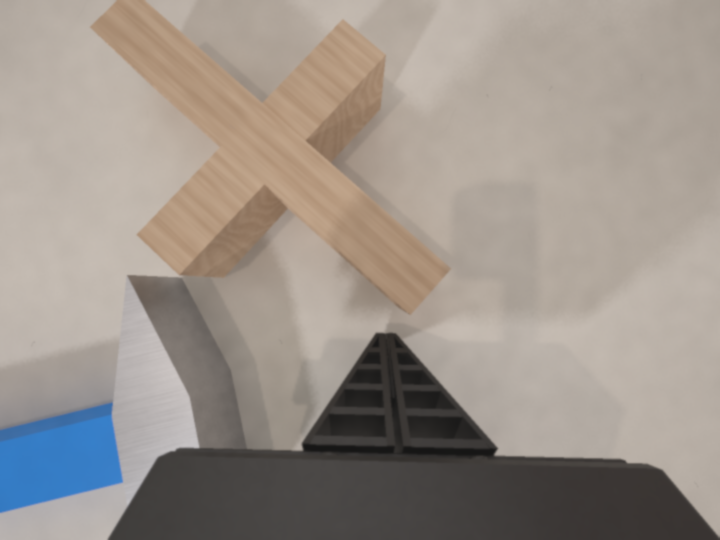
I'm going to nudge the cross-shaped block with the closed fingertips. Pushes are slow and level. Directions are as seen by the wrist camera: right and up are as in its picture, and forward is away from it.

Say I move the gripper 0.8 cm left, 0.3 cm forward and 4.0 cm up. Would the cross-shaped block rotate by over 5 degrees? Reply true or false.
true
